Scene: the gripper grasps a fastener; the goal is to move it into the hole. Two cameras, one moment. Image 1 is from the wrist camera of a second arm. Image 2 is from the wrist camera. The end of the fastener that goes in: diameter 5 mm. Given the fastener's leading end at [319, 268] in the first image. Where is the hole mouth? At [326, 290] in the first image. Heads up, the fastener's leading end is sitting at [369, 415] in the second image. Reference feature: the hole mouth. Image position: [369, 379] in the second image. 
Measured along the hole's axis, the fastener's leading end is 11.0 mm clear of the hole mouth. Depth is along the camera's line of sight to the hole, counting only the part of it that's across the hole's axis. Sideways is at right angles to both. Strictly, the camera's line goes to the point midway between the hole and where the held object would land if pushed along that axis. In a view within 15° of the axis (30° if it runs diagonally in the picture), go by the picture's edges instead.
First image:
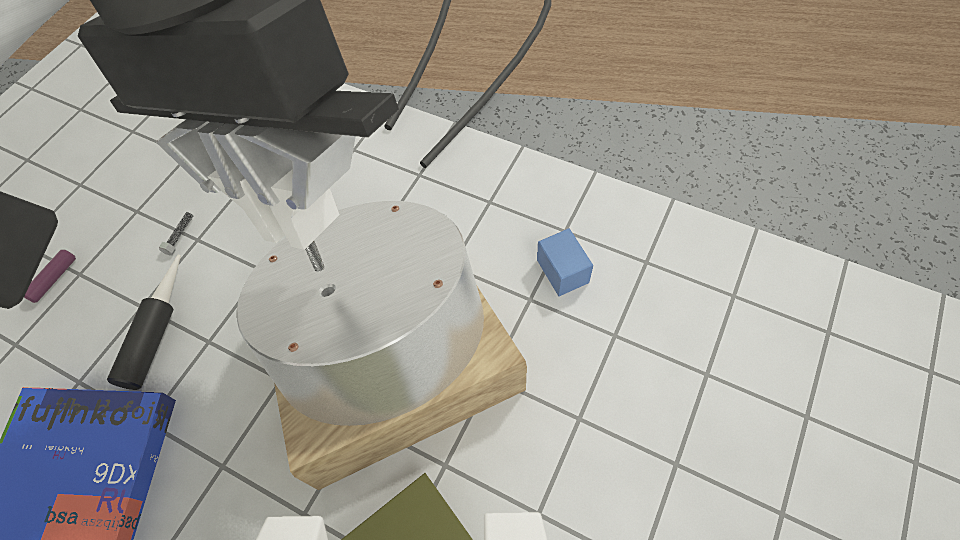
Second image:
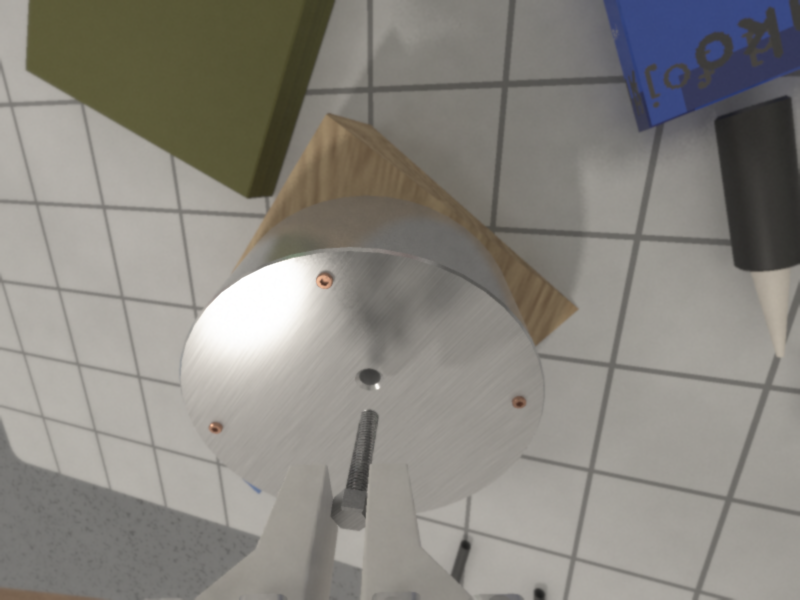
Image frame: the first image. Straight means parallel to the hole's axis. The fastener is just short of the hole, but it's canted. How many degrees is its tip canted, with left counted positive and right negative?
+3°

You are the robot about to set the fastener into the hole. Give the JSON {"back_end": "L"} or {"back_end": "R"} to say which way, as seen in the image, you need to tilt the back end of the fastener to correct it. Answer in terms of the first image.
{"back_end": "L"}

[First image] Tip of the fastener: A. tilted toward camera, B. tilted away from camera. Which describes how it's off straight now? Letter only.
B

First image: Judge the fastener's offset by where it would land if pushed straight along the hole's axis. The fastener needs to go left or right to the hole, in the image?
Left

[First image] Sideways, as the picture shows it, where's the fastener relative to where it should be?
Too far right

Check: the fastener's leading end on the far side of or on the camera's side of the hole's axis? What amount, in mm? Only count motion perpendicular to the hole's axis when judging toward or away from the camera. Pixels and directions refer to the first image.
2 mm to the far side

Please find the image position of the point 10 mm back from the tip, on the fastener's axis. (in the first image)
[312, 251]

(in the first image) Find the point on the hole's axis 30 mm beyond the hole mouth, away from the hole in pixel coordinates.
[300, 239]

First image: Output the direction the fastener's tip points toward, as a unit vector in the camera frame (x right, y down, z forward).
[0.13, 0.73, 0.67]

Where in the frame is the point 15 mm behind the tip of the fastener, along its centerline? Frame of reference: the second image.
[360, 465]

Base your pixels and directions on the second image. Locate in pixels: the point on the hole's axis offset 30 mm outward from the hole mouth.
[358, 472]

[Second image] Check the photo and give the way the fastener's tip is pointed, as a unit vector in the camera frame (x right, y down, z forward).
[0.08, -0.53, 0.84]

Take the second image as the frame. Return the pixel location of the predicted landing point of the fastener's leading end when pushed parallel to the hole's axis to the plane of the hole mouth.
[373, 385]

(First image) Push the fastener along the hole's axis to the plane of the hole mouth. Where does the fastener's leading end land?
[329, 286]
